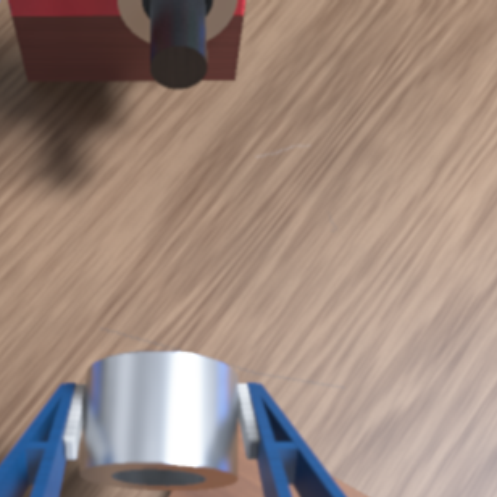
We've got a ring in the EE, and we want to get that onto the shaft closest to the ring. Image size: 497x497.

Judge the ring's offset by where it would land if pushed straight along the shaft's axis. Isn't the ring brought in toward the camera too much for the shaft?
Yes
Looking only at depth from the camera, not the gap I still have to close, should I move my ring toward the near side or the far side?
Toward the far side.
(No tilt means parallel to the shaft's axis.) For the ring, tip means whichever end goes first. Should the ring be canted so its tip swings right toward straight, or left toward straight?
Left
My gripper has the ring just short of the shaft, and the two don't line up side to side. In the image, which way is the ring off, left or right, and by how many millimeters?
Left, 4 mm
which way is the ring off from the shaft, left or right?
left
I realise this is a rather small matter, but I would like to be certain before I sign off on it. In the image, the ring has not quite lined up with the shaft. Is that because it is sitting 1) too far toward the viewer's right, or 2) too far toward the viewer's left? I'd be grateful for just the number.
2
